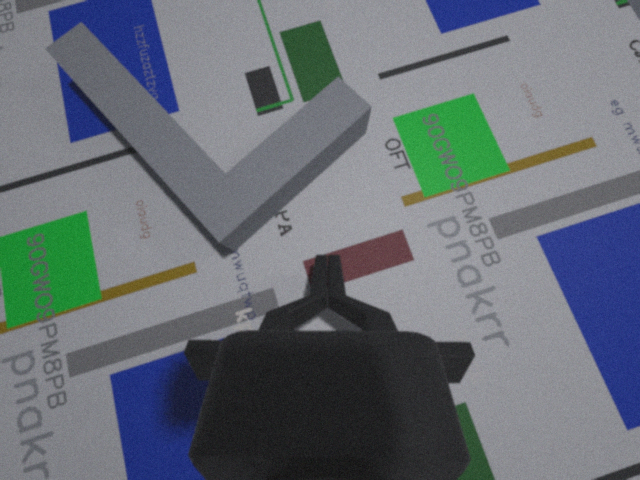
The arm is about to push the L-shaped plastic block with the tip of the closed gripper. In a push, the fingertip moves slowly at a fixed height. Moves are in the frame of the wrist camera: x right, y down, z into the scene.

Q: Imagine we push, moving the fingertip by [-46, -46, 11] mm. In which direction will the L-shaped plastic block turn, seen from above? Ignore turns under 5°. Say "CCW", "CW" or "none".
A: none

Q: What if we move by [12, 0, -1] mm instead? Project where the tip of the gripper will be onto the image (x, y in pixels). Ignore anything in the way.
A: [353, 262]

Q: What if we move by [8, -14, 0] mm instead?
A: [344, 234]

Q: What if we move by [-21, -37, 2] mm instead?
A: [285, 188]

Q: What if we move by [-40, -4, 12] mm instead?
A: [252, 253]

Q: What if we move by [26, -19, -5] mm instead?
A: [382, 222]
